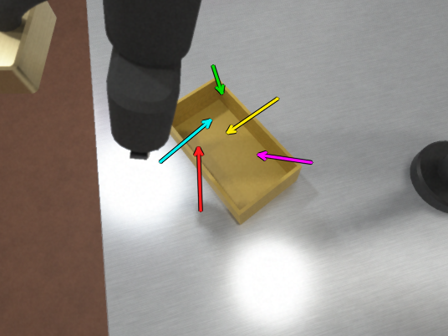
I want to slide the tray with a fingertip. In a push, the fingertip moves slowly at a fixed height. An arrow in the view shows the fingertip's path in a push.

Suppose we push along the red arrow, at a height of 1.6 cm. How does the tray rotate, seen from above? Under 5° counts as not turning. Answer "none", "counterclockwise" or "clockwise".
clockwise

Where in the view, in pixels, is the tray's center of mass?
(228, 149)
